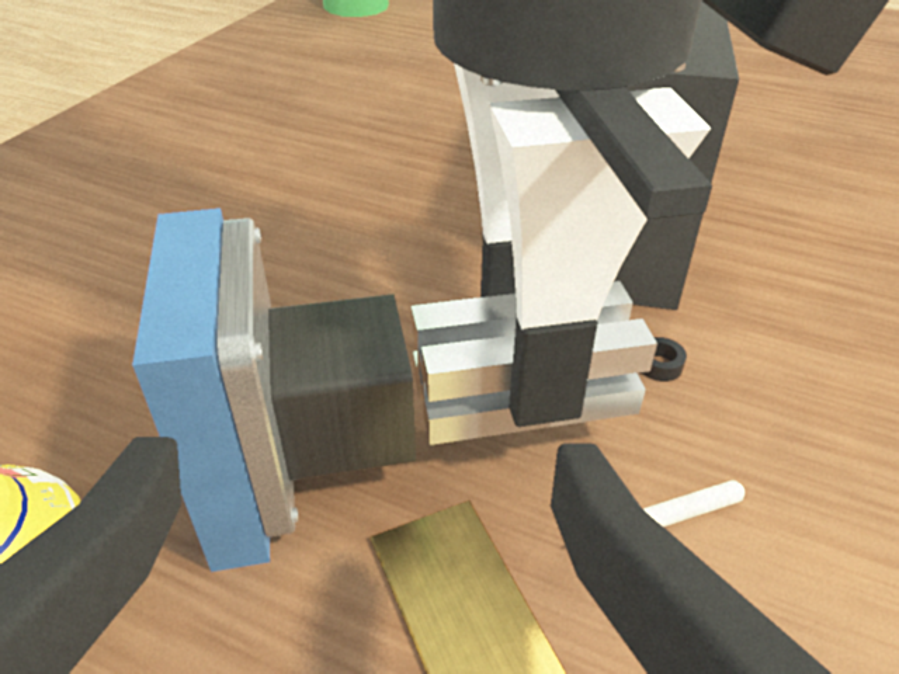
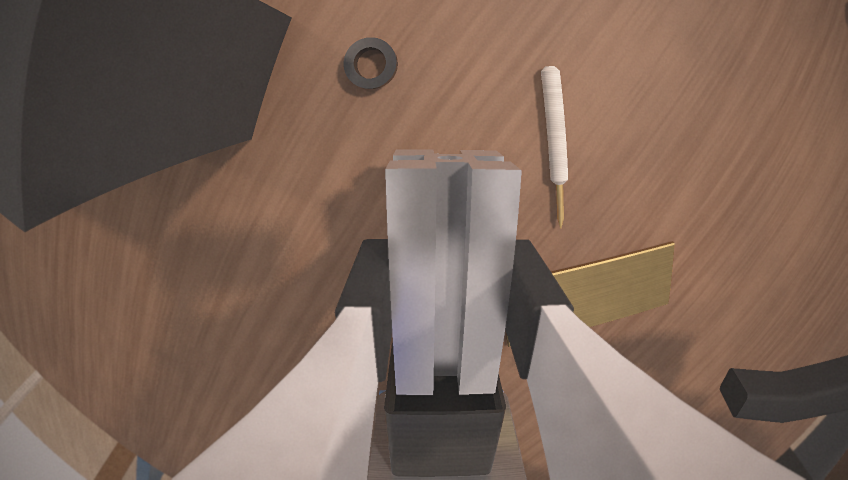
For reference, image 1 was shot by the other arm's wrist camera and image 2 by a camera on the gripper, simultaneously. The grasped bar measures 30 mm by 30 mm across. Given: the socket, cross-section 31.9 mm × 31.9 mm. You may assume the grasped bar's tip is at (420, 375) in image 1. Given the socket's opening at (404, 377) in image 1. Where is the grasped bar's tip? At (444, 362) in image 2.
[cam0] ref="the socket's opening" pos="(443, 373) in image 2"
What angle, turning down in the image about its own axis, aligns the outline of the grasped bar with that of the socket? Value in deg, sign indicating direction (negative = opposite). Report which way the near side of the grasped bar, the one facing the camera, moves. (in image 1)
0.0

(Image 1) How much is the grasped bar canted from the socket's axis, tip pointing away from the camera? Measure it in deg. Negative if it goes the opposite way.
0.0

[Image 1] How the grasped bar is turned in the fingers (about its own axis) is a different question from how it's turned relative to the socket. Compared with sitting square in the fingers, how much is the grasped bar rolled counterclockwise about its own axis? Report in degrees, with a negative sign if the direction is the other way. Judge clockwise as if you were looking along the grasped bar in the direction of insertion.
0.0
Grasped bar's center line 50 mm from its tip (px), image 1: (578, 354)
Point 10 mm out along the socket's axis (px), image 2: (444, 351)
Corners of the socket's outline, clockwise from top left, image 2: (399, 344), (483, 344), (496, 405), (393, 407)
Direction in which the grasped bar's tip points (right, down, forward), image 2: [0.00, 0.92, 0.38]
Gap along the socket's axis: 0.49 cm
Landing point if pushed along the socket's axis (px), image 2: (443, 373)
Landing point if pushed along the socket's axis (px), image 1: (404, 377)
